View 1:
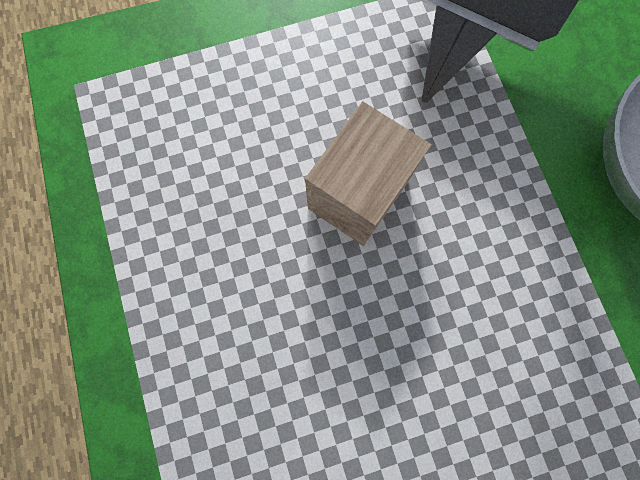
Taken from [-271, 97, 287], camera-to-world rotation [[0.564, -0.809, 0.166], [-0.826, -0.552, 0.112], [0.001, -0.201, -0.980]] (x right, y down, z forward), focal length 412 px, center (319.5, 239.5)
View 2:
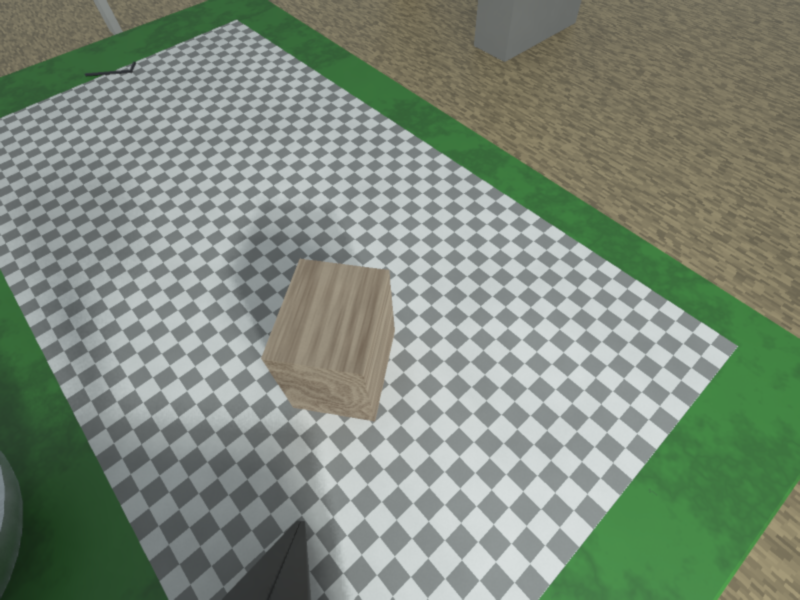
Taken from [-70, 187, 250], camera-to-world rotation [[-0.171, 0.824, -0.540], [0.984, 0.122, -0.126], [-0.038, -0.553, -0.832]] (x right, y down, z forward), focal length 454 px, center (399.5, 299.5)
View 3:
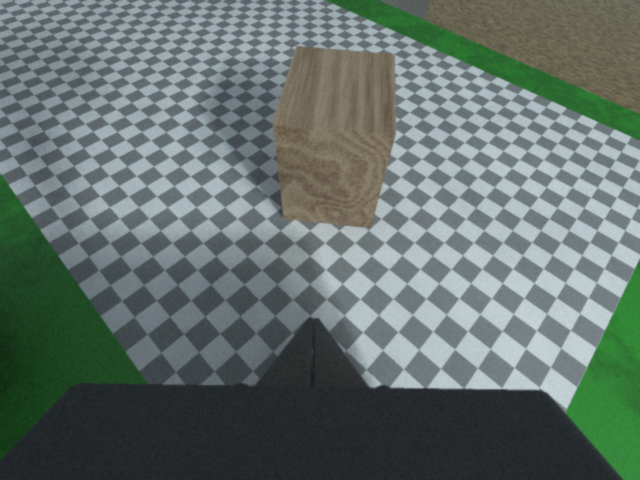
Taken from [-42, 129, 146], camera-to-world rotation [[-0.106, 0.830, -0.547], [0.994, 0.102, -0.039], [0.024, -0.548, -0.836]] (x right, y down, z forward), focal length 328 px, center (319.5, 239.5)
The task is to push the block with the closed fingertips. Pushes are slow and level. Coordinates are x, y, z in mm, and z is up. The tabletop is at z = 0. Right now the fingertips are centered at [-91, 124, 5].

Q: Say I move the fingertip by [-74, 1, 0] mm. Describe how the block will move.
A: It slides along with almost no turn.

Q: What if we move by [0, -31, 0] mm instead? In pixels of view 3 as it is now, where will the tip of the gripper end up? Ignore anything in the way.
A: [243, 314]
